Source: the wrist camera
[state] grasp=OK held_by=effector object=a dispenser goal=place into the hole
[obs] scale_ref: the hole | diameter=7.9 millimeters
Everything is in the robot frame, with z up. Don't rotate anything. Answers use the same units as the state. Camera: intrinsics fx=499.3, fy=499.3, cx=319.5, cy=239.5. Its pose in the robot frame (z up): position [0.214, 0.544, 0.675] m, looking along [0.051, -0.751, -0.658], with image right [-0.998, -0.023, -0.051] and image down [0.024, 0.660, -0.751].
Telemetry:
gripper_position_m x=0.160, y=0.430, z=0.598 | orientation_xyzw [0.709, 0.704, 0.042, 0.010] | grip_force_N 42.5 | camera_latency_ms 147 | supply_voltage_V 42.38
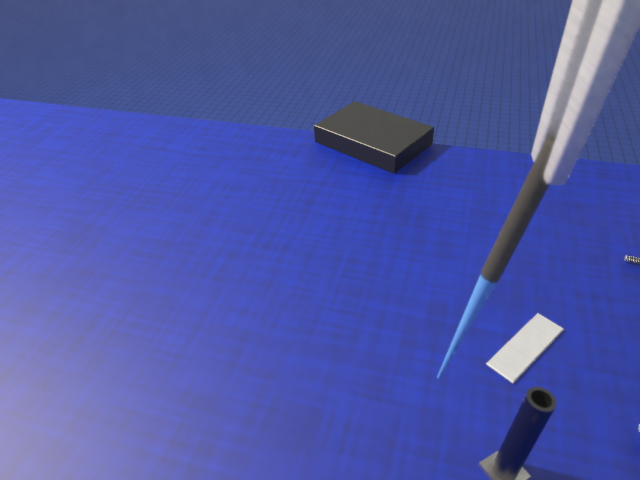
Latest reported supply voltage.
42.38 V

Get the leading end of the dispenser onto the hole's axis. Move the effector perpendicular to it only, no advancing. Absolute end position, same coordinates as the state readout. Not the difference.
x=0.120, y=0.434, z=0.595

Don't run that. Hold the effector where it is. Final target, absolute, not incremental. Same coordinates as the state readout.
x=0.160, y=0.430, z=0.598
